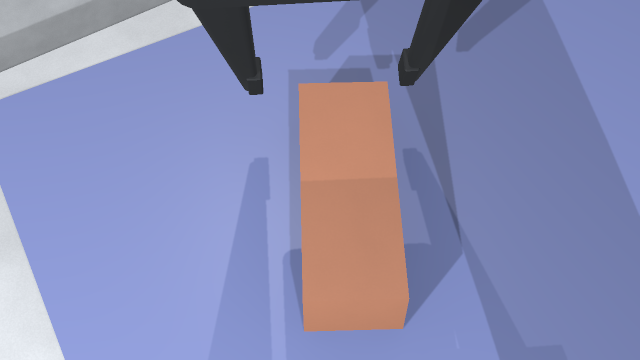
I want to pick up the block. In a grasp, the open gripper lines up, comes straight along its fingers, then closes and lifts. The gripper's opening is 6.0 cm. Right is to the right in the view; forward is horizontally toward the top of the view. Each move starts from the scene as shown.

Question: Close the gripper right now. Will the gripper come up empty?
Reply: Yes.

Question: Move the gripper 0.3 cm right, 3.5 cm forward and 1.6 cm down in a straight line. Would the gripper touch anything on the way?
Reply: No.

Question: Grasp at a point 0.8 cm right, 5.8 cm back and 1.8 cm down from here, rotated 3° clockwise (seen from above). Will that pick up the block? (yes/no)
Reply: yes

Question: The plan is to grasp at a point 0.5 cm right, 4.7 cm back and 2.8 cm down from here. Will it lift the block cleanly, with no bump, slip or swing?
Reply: Yes

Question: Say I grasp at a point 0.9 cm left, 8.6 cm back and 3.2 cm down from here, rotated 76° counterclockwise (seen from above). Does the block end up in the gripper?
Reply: No.

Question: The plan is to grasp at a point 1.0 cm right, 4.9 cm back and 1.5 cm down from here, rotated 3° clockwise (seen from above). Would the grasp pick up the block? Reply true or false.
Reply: true

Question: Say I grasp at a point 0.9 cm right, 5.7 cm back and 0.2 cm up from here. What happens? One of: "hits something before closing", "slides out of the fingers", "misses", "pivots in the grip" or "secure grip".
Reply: misses

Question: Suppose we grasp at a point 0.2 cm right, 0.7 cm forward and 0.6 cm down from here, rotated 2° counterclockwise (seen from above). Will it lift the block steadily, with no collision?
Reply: No

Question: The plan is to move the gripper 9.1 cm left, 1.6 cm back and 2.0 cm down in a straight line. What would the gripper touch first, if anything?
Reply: The block

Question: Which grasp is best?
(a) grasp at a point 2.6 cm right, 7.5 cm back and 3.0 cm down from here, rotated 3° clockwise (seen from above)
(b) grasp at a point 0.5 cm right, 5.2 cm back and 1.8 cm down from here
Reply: (b)

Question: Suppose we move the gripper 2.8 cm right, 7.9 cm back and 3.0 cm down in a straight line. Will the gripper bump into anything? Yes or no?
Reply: Yes

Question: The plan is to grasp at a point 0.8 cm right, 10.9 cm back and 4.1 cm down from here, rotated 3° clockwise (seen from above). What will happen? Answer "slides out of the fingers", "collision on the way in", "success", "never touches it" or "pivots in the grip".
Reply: collision on the way in

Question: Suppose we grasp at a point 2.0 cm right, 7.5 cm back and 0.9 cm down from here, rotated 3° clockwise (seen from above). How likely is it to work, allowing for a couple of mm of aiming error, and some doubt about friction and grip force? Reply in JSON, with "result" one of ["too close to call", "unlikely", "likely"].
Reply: {"result": "too close to call"}
